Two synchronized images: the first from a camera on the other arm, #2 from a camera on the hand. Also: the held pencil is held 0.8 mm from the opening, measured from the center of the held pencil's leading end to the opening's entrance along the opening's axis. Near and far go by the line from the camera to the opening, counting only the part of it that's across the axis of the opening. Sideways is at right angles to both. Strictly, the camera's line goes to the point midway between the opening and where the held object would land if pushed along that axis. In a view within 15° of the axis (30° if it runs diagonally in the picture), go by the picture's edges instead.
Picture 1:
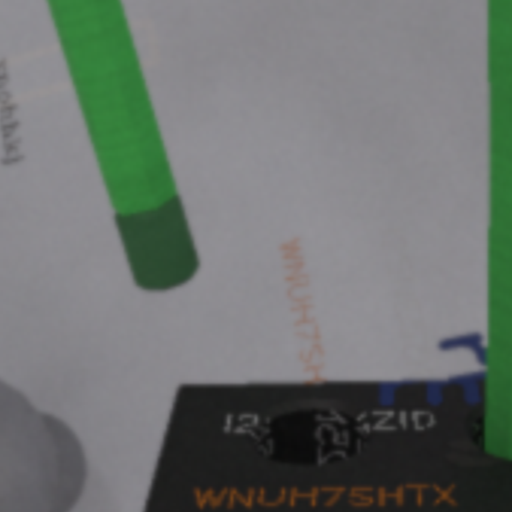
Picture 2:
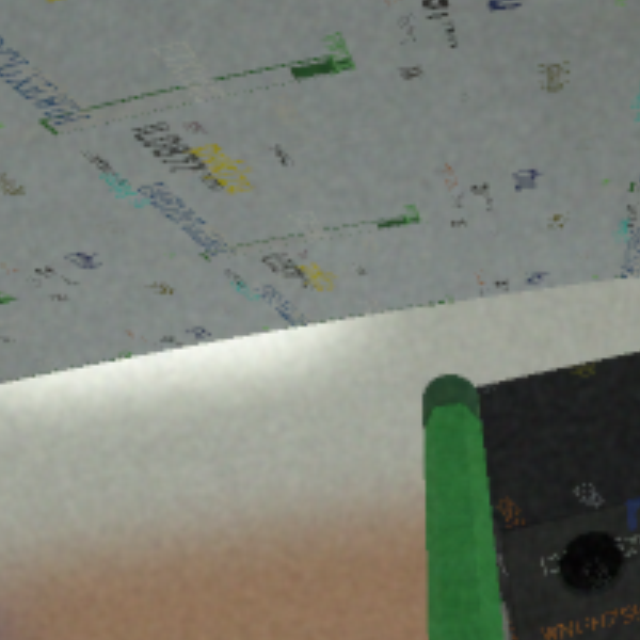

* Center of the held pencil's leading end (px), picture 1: (169, 279)
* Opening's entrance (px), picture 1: (310, 430)
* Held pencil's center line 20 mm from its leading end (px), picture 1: (129, 148)
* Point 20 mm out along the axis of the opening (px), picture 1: (301, 265)
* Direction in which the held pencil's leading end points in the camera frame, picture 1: [0.25, 0.85, 0.47]
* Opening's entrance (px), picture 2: (592, 564)
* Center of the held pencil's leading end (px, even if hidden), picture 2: (450, 397)
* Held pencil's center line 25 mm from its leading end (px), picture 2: (454, 463)
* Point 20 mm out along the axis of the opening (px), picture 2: (624, 619)
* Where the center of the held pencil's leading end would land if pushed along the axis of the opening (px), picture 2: (449, 395)
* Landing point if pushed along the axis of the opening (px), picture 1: (169, 284)

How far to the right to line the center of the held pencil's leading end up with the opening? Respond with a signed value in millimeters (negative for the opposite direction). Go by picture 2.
+7

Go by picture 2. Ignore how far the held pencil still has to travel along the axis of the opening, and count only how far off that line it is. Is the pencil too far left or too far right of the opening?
left

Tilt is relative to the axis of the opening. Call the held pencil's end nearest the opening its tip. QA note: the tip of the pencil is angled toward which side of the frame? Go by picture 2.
Right

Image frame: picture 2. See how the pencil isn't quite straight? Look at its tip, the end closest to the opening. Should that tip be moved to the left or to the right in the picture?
Left

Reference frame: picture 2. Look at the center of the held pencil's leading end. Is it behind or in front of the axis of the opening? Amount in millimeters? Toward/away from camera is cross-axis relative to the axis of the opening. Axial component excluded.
46 mm in front

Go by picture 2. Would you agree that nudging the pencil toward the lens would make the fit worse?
Yes

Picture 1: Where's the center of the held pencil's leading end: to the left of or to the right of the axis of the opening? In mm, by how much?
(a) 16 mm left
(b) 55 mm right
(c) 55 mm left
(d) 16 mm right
a

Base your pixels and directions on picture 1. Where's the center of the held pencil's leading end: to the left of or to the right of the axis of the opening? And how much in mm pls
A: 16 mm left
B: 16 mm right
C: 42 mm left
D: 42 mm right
A
